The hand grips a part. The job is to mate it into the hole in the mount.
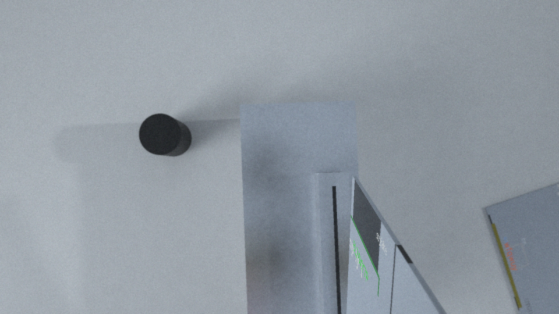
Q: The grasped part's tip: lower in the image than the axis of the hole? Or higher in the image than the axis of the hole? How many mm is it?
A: 4.8 mm higher
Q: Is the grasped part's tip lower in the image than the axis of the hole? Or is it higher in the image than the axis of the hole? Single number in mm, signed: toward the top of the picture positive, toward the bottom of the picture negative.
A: 4.8
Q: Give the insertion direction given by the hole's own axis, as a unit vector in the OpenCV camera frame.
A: [-0.04, 0.02, 1.00]
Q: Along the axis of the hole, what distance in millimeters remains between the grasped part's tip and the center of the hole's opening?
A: 14.4 mm
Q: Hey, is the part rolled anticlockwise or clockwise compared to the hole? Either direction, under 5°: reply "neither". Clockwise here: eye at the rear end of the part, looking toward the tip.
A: neither
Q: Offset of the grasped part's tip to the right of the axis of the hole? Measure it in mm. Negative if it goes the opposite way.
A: 0.8
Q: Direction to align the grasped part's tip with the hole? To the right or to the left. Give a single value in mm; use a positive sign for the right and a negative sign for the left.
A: -0.8
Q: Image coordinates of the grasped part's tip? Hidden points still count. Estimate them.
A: [349, 268]
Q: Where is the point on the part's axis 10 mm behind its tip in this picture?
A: [356, 287]
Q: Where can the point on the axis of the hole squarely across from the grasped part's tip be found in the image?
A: [347, 285]
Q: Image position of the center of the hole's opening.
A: [337, 272]
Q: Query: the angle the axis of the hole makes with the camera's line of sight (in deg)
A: 18
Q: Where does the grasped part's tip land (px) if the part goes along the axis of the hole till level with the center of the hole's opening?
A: [340, 256]
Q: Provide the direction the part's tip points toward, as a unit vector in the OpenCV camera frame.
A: [0.00, -0.23, 0.97]
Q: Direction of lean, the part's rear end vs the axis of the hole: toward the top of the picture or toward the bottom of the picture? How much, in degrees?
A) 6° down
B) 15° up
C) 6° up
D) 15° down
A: D
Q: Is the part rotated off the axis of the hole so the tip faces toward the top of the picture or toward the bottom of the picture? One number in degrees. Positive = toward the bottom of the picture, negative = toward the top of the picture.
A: -15
